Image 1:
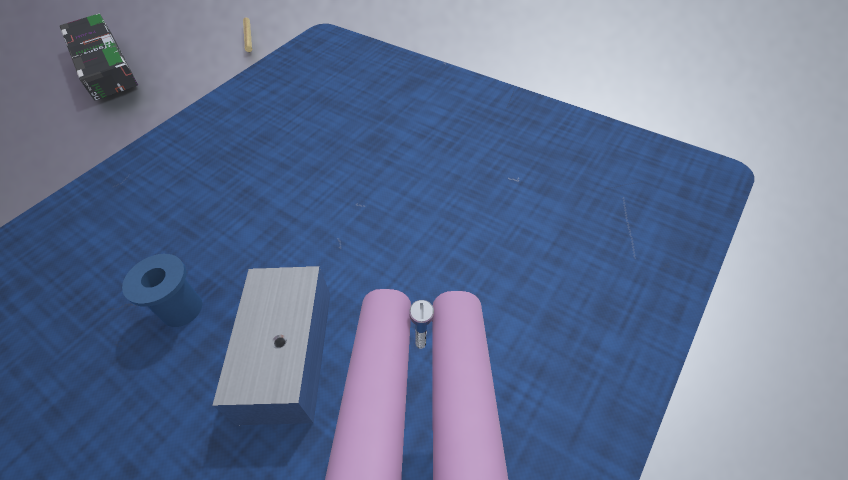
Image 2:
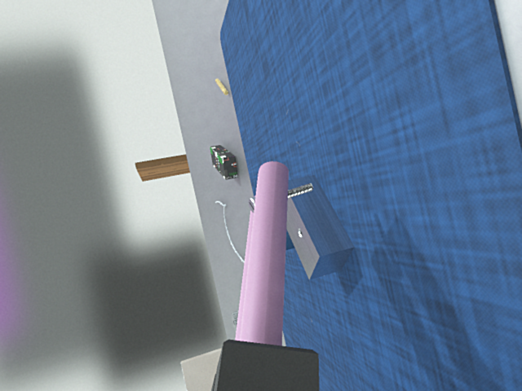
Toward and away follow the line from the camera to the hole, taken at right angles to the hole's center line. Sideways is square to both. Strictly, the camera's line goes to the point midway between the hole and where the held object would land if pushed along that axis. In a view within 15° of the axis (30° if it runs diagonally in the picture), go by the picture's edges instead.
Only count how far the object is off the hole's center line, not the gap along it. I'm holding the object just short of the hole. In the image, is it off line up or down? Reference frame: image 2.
up

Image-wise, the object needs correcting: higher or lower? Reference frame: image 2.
Lower

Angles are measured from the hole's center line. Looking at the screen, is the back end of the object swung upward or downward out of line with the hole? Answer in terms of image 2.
downward

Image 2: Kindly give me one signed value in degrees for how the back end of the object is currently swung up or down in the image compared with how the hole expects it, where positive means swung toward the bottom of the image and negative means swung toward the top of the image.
+6°

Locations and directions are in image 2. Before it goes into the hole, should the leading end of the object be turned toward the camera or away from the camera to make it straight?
toward

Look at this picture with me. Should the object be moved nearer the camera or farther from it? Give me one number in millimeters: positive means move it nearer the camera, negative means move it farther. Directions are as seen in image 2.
-39 mm
